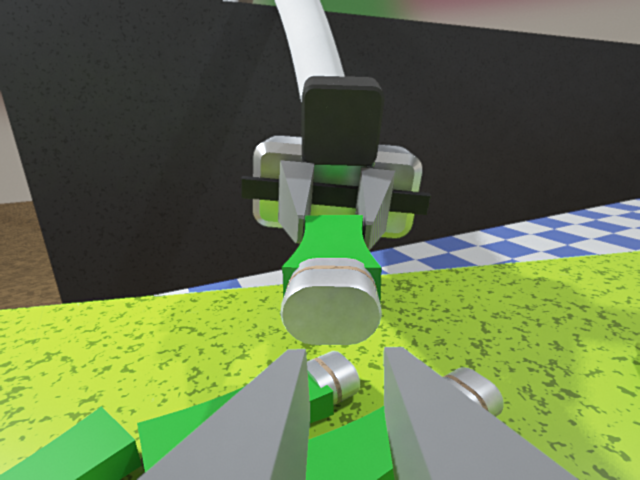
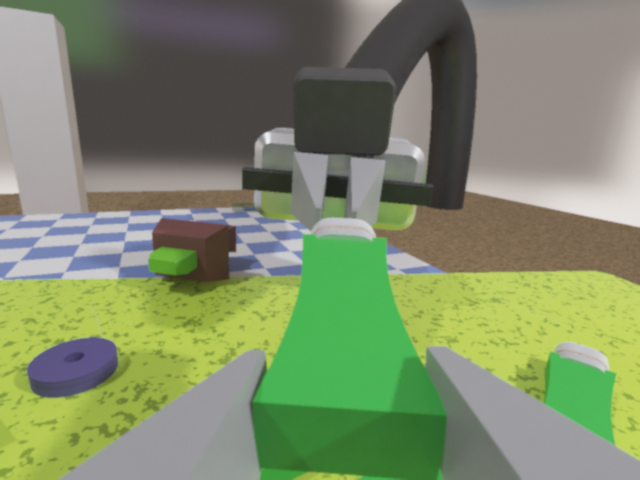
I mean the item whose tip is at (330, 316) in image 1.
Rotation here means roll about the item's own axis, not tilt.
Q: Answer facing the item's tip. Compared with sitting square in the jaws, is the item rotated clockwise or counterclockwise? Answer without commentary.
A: Counterclockwise
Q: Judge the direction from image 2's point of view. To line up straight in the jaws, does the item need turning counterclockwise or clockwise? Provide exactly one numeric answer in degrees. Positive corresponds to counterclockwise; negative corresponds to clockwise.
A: 6
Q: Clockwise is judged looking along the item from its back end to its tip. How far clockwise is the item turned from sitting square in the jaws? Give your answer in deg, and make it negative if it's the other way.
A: 6
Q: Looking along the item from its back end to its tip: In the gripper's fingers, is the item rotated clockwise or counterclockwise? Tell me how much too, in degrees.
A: 6 deg clockwise
